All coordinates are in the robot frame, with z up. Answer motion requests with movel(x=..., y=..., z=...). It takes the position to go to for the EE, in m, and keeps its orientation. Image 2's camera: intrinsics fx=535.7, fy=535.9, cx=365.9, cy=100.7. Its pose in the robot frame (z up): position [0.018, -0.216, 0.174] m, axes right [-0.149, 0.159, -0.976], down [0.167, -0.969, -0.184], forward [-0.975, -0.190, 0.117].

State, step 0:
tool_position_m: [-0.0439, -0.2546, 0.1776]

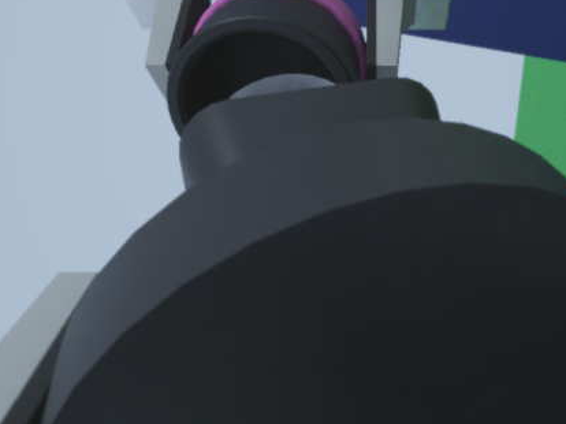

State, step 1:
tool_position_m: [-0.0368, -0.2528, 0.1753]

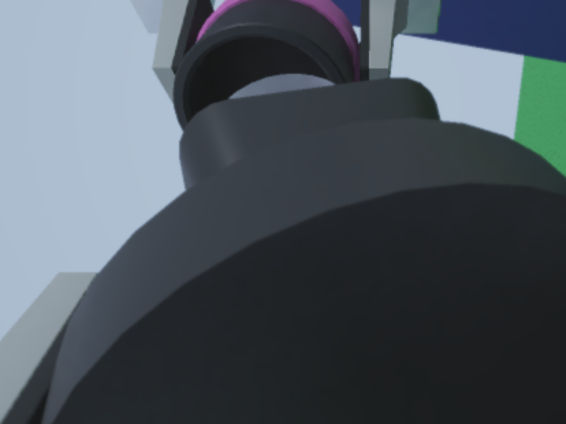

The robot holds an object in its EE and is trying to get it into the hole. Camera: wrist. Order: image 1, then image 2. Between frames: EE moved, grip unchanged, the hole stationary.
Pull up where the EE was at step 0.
[-0.0439, -0.2546, 0.1776]

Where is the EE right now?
[-0.0368, -0.2528, 0.1753]

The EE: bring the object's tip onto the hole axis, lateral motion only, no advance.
movel(x=-0.0359, y=-0.2538, z=0.1817)
